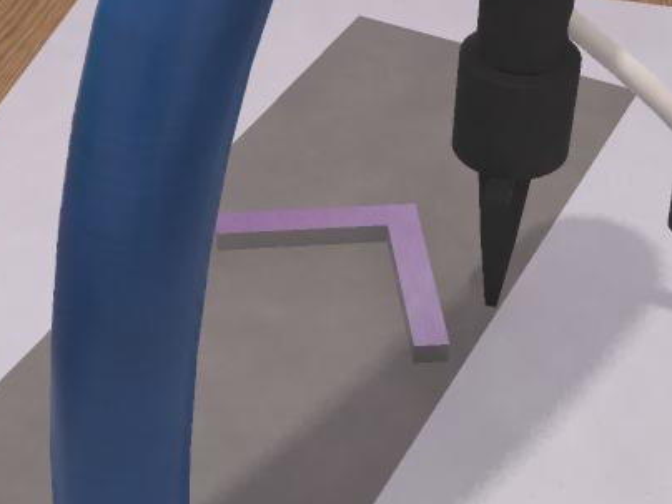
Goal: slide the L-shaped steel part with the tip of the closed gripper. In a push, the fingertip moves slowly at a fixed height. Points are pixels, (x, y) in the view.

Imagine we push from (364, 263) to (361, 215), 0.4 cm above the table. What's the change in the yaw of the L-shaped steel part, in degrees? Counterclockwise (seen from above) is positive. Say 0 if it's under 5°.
0

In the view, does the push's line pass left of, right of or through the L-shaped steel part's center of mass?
Through it

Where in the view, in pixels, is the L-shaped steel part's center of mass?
(362, 255)

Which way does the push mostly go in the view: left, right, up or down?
up
